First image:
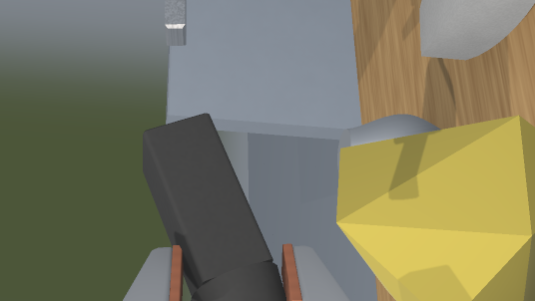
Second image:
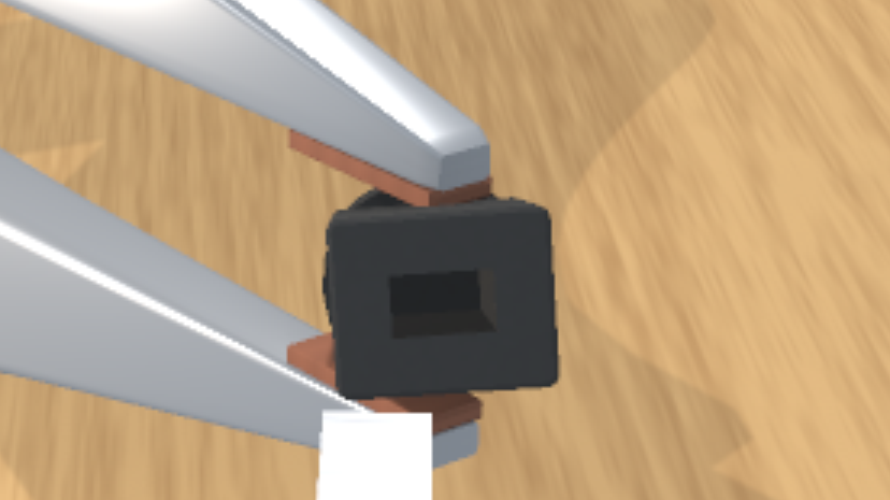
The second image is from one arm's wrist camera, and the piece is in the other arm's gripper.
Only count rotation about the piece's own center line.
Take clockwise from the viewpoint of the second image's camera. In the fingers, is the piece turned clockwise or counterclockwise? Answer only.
Counterclockwise

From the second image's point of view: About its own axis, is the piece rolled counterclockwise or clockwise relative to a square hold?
Counterclockwise

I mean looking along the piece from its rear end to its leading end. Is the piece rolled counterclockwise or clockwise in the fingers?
Clockwise

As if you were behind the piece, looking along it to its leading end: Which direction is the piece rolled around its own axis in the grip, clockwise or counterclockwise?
Clockwise

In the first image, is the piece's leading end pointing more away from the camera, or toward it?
Away
